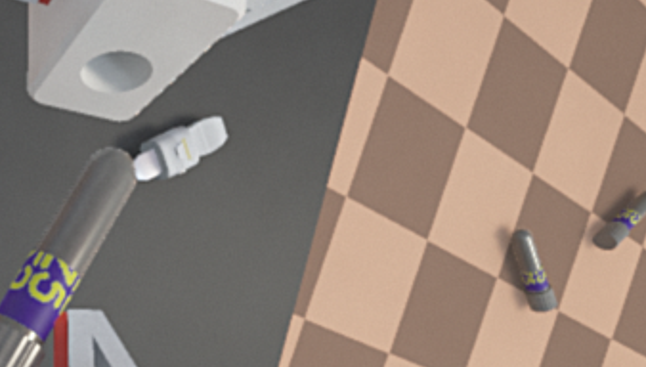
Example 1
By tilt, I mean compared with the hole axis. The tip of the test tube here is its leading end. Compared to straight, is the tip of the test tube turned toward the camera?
No
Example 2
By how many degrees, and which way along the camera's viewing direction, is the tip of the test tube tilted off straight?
7° away from the camera
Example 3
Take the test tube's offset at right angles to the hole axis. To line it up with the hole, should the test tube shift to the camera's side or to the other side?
the camera's side
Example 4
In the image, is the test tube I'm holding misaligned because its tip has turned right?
Yes
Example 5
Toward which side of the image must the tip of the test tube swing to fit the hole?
Left
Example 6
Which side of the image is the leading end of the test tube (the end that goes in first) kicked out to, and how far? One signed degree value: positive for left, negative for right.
-29°
